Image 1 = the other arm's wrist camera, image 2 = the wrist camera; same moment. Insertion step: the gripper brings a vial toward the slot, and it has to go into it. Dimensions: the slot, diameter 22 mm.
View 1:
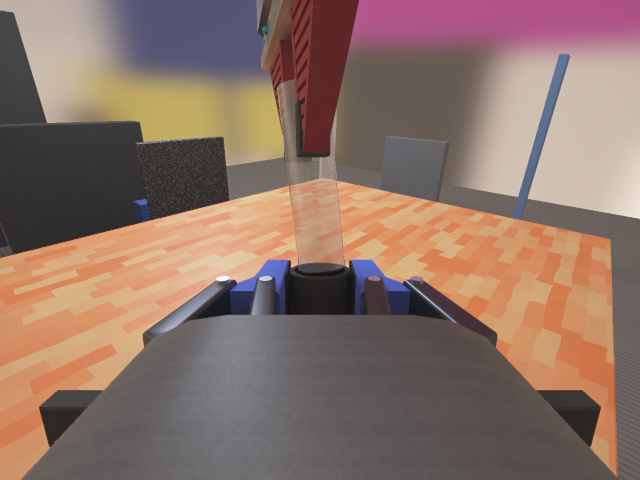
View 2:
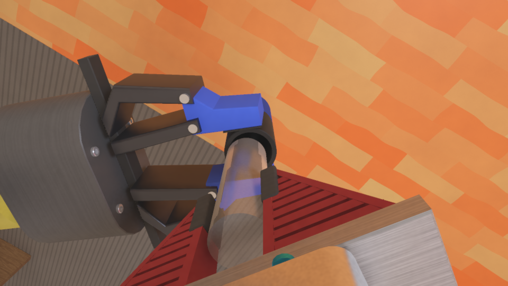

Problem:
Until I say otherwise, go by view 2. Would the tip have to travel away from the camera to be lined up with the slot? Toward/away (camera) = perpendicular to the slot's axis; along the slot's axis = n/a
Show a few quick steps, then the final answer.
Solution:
View 2: tip at (246, 155), slot at (250, 152)
View 1: tip at (322, 268), slot at (319, 269)
Let g be the gap along the axis, d the offset away from view 2's camera, and s the offset to the right in view 2
s ≈ -1.9 mm
In view 2 it looks 1.7 mm out along the axis: 0.43 g + 0.9 d + 0.01 s = 1.7
In view 1 it looks 0.5 mm out along the axis: 0.97 g - 0.06 d + 0.25 s = 0.5
Solving: g = 1.1 mm, d = 1.4 mm
=> No
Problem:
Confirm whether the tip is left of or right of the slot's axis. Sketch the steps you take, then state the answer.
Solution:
Tip at (246, 155), slot at (250, 152)
Gap along the axis ≈ 1.1 mm
Pushed straight in, it lands at (246, 154)
Its miss has a component of 3.8 px left
Scale that way ≈ 1.98 px/mm
Offset = 3.8 / 1.98 = 1.9 mm
=> Left
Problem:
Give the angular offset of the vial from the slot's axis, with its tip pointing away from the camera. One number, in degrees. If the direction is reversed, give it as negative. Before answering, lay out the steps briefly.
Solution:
Tip at (246, 155)
50 mm back along its center line: (243, 205)
If it were straight, that would be at (244, 217)
The difference has a component of 11.7 px towards the camera
At about 2.3 px/mm, that's 11.7 / 2.3 = 5.1 mm
Its rear end leans asin(5.1 / 50) = 6° that way, so its tip points away from the camera
=> 6
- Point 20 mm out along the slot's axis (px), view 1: (319, 223)
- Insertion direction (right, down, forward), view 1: [0.00, 0.99, 0.17]
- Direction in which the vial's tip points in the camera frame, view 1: [0.11, 0.98, 0.15]
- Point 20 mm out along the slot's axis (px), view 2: (250, 171)
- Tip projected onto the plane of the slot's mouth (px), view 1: (322, 270)
